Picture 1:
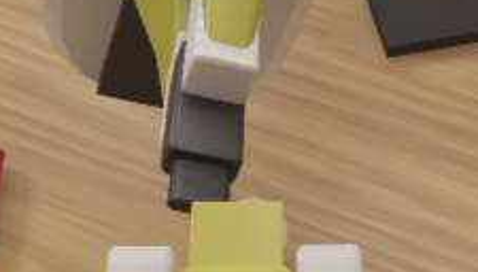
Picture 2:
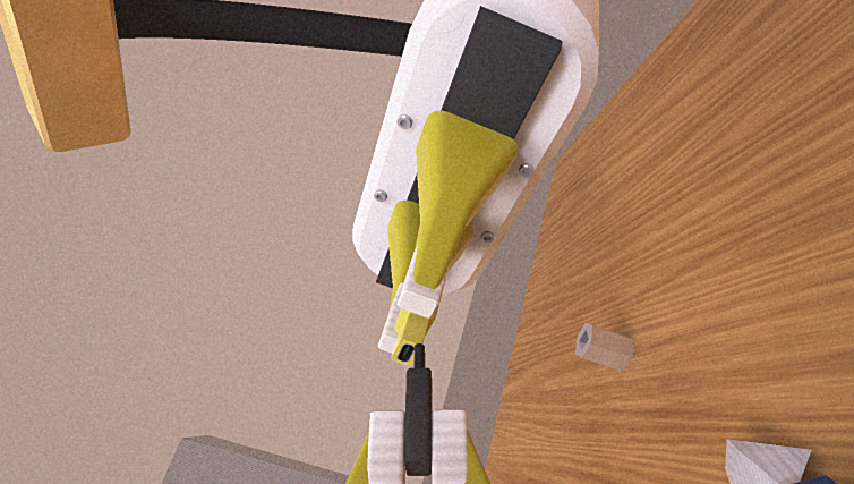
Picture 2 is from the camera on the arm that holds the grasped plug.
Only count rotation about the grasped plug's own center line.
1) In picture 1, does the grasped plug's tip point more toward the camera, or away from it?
Toward
